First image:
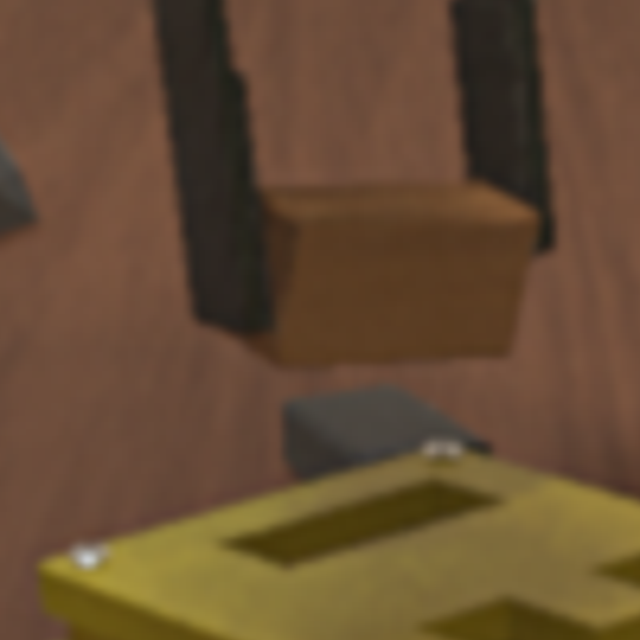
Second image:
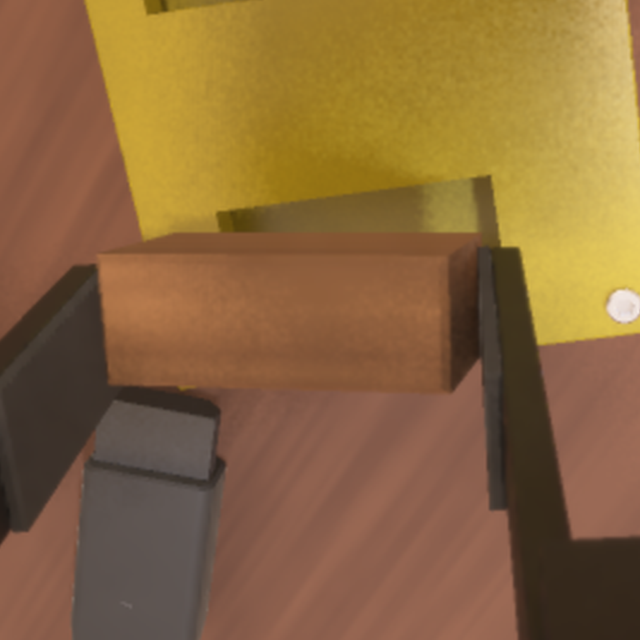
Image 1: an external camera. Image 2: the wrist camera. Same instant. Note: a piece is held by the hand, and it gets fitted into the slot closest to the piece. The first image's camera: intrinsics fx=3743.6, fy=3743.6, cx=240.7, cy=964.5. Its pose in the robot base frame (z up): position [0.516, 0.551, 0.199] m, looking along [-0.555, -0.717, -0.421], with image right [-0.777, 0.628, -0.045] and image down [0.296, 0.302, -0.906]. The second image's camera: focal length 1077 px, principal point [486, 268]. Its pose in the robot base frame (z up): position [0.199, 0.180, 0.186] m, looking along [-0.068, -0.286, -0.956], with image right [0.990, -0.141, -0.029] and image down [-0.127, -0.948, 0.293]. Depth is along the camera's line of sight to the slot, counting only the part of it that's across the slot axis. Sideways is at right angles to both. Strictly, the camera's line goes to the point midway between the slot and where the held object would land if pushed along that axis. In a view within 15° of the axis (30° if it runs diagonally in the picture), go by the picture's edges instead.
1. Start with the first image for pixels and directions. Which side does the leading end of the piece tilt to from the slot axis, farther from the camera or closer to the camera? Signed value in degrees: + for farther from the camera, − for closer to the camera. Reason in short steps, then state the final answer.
If it were straight, the piece would be seen about 74° from end-on
It's seen about 73° from end-on
Its back end leans 74 - 73 = 1° closer to the camera, so its leading end points farther from the camera
Answer: 1

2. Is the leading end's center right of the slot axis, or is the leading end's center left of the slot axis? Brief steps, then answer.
Leading end at [366, 346], slot at [363, 521]
Gap along the axis ≈ 27.5 mm
Pushed straight in, it lands at [372, 524]
Its miss has a component of 8.7 px right
Scale that way ≈ 6.63 px/mm
Offset = 8.7 / 6.63 = 1.3 mm
Answer: right

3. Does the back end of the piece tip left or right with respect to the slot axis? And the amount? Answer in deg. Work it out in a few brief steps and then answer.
Leading end at [366, 346]
20 mm back along its center line: [389, 215]
If it were straight, that would be at [362, 212]
The difference has a component of 27.4 px right
At about 6.89 px/mm, that's 27.4 / 6.89 = 4.0 mm
Its back end leans asin(4.0 / 20) = 12° that way, so its leading end points left
Answer: right, 12 deg

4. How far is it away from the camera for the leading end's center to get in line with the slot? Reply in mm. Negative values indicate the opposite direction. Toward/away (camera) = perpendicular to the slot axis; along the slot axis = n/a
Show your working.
The first image: leading end at [366, 346], slot at [363, 521]
The second image: leading end at [330, 289], slot at [361, 247]
Let g be the gap along the axis, d the offset away from the first image's camera, and s the offset to the right in the first image
s ≈ 1.3 mm
In the first image it looks 25.7 mm out along the axis: 0.95 g + 0.31 d = 25.7
In the second image it looks 7.1 mm out along the axis: 0.31 g + 0.95 d - 0.07 s = 7.1
Solving: g = 27.5 mm, d = -1.4 mm
Answer: 1.4

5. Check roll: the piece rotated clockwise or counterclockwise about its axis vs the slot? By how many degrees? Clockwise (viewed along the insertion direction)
clockwise, 6 deg
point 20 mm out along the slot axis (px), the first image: [359, 393]
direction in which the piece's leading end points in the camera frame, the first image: [-0.15, 0.88, 0.45]
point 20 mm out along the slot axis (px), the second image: [342, 285]
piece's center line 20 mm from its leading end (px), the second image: [275, 319]
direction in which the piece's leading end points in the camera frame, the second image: [0.18, -0.16, 0.97]
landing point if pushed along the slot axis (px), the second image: [358, 236]
